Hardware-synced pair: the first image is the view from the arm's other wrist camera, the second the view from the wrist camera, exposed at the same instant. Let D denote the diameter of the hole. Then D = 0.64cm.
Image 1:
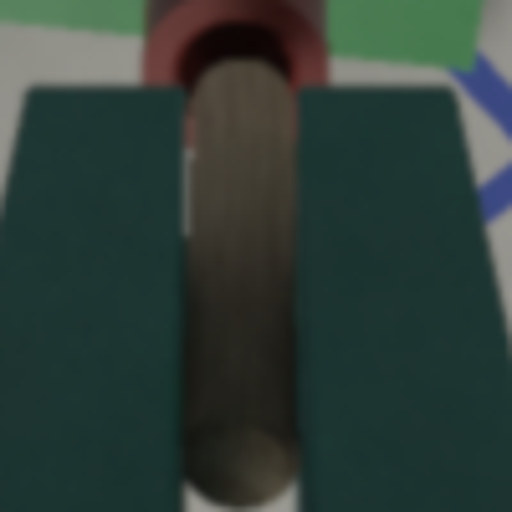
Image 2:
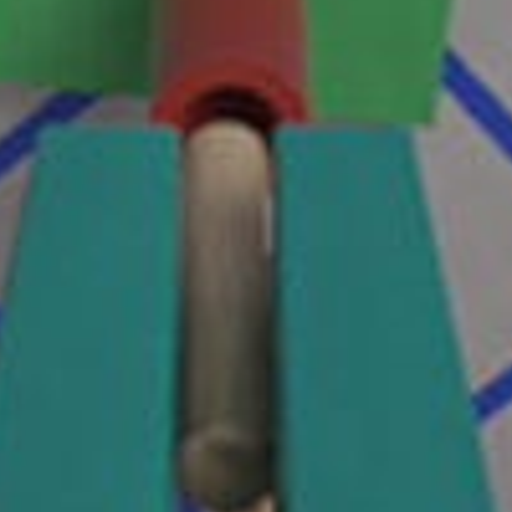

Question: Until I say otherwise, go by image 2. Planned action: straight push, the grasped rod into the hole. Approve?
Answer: Yes. It's lined up and straight, so guide it straight in.
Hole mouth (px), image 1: (235, 75)
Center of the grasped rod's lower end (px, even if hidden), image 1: (242, 99)
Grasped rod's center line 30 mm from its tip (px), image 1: (240, 406)
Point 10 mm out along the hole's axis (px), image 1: (235, 164)
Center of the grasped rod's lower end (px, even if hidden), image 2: (223, 158)
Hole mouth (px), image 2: (229, 133)
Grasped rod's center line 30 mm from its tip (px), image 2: (225, 424)
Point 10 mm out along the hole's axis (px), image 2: (229, 211)
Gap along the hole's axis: 0.31 cm
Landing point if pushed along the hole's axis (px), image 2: (223, 135)
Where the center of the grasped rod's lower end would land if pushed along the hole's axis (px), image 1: (242, 73)
